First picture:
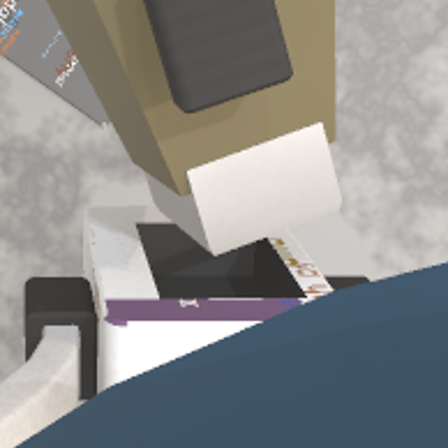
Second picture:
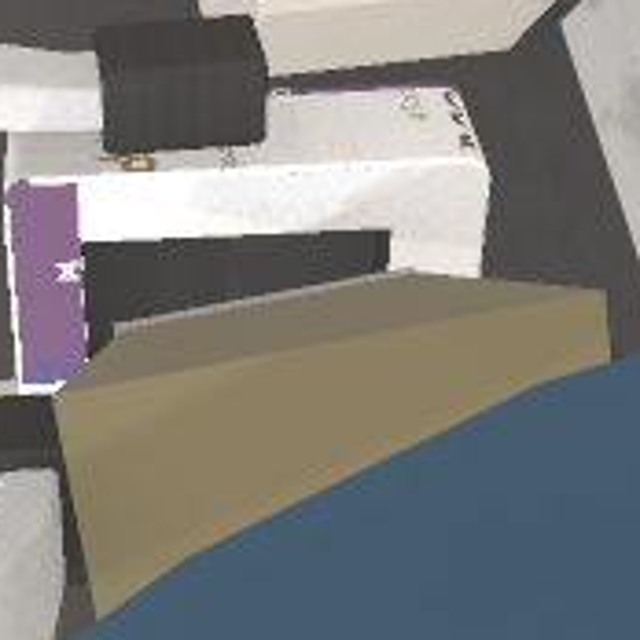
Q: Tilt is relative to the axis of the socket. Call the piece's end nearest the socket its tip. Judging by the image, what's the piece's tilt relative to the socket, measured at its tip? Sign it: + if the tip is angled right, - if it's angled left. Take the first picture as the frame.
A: 19°

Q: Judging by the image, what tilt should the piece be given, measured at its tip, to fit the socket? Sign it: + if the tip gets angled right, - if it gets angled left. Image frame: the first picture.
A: -19°

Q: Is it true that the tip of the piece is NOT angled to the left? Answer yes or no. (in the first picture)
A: yes

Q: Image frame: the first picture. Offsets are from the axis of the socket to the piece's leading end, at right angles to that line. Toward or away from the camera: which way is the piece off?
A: Away from the camera

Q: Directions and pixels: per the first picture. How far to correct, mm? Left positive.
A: 3.3 mm

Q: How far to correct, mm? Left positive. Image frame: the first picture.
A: 3.3 mm
